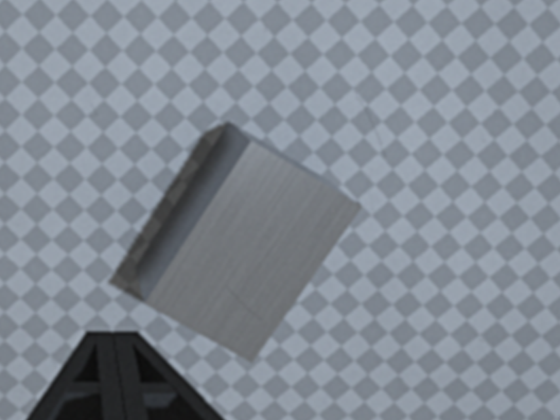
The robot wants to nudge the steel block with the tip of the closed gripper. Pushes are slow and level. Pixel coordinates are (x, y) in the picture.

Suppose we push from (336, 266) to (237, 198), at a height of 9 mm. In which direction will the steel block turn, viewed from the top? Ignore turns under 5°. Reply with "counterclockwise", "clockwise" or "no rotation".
counterclockwise
